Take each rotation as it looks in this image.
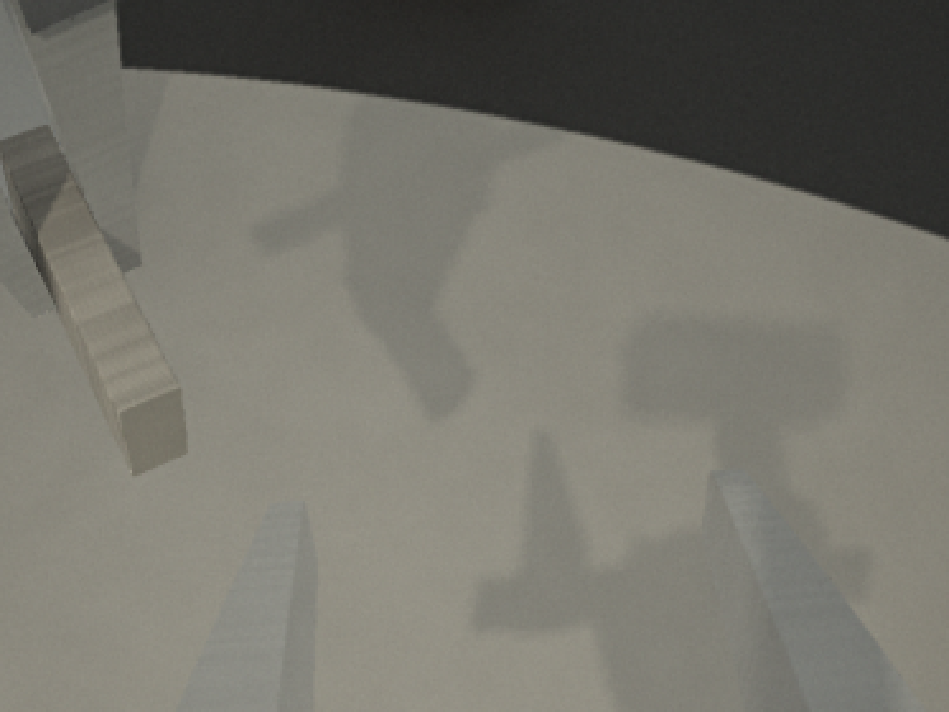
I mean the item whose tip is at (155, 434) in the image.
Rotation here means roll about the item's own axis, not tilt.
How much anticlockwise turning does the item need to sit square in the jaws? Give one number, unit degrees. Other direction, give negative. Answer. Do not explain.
8
